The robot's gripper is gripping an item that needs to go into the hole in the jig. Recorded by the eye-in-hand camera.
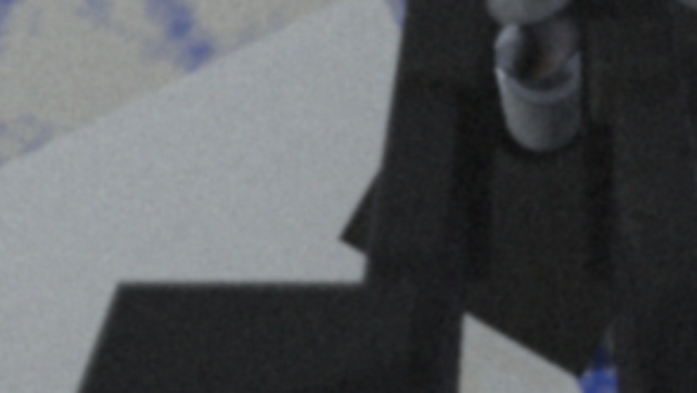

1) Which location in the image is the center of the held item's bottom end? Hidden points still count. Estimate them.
(544, 114)
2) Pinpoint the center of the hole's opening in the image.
(538, 106)
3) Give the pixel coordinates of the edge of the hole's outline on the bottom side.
(538, 154)
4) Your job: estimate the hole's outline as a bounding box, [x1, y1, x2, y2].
[490, 59, 585, 154]
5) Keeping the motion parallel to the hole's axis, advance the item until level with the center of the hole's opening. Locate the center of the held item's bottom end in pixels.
(544, 114)
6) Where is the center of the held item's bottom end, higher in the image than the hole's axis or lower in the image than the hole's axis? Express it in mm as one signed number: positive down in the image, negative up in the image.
1
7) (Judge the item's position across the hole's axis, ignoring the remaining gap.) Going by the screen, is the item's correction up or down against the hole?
The correction is up on the screen.
